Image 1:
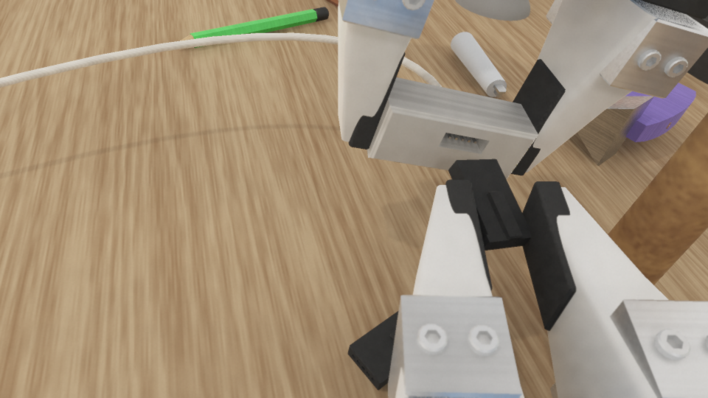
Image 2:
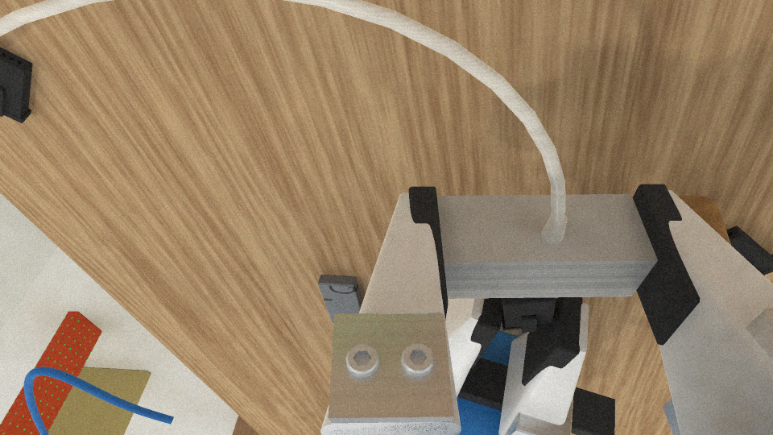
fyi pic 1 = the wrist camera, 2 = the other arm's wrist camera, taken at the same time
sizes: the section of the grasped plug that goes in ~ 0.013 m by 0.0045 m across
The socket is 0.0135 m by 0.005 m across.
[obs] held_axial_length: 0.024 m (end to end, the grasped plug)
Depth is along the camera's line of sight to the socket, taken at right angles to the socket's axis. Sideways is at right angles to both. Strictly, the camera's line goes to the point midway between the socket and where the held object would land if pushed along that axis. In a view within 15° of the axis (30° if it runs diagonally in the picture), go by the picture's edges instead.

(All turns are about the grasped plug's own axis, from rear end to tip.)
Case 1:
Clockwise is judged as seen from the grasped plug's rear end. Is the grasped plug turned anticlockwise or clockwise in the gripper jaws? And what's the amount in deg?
Clockwise, 19 deg

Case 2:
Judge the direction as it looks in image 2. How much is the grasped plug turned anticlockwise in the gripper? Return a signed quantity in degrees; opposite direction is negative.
19

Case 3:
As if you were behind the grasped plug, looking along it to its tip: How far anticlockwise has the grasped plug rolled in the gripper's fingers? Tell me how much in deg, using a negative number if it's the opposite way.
-19
